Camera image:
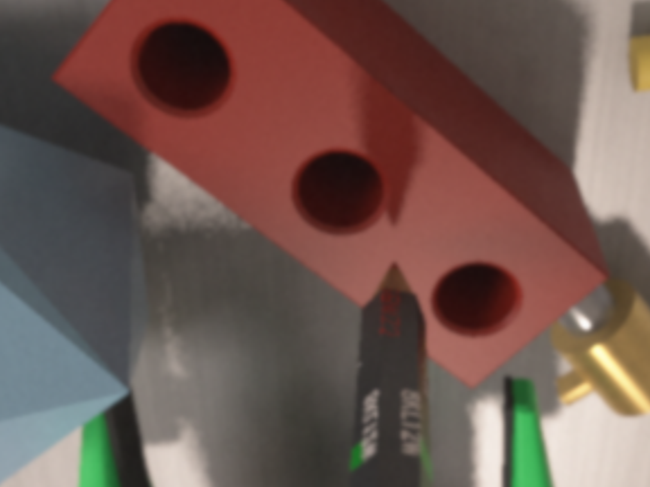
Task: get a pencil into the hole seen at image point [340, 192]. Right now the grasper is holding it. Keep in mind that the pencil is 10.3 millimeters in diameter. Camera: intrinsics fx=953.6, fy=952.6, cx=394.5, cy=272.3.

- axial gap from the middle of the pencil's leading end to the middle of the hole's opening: 5.7 mm

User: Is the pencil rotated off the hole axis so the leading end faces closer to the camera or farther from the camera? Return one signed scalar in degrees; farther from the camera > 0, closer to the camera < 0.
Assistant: 1
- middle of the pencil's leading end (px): (394, 264)
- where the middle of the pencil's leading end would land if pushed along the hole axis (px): (394, 247)
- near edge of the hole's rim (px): (342, 153)
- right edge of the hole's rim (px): (383, 195)

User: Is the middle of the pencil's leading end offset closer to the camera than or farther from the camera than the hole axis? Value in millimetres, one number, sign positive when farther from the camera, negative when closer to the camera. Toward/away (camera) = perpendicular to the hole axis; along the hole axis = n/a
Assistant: 10.0

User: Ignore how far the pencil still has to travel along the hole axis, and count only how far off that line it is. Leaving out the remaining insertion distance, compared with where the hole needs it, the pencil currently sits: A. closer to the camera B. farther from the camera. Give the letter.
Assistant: B

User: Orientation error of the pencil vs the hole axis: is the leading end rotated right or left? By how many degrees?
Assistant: 0 deg
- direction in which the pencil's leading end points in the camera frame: [0.01, -0.52, 0.86]
